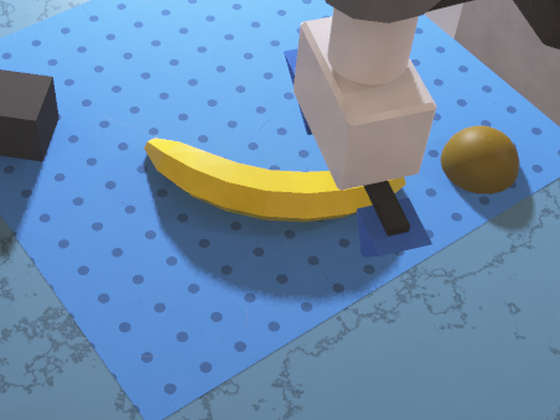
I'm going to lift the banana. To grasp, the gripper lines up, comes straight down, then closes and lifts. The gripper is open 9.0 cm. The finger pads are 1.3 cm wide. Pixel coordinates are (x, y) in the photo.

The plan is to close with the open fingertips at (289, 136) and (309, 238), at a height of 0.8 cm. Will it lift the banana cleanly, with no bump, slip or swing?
Yes.
